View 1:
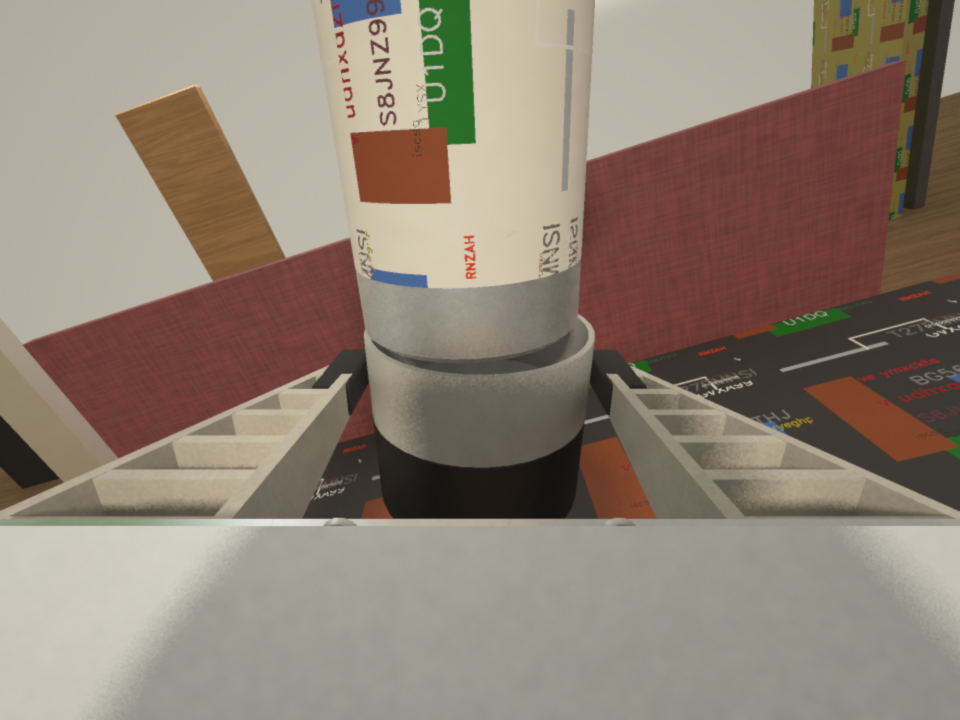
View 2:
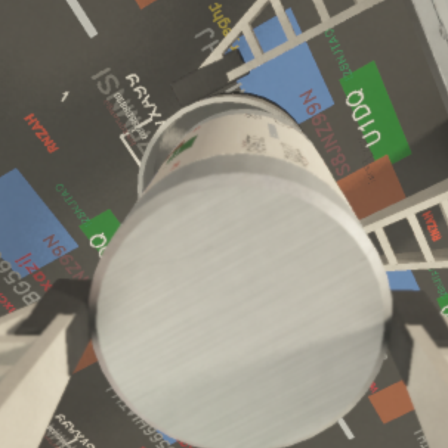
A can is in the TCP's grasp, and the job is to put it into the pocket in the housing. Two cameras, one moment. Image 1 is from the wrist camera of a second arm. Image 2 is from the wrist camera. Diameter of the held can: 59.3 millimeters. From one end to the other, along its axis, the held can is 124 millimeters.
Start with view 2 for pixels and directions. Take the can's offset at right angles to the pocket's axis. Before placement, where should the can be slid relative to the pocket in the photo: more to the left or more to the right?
It should be slid more to the left.
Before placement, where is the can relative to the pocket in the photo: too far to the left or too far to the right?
It's too far to the right.
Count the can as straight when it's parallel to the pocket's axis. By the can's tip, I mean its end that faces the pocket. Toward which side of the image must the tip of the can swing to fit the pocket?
Right
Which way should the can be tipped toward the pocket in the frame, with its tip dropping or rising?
dropping
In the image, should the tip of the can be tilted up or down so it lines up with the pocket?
down
